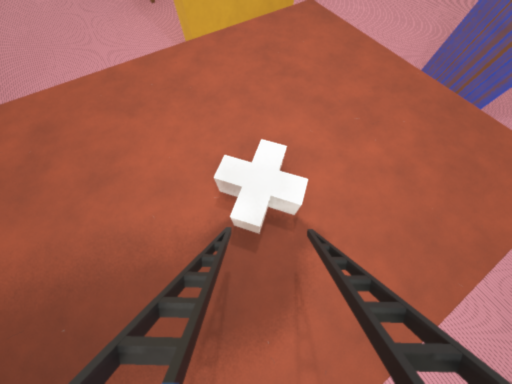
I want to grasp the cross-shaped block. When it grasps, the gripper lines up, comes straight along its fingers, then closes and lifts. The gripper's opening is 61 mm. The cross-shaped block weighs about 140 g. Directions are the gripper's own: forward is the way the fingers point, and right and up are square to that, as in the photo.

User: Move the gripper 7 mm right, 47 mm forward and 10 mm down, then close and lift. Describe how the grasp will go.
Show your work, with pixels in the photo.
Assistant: Open fingertips: (244, 221) and (301, 223)
Their height above the table: 8 mm
Way in: a finger hits the cross-shaped block at (243, 224).
Answer: A finger hits the cross-shaped block on the way in.

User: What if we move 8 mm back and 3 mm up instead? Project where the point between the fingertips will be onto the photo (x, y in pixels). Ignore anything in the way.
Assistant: (269, 232)

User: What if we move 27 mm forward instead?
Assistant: (267, 219)
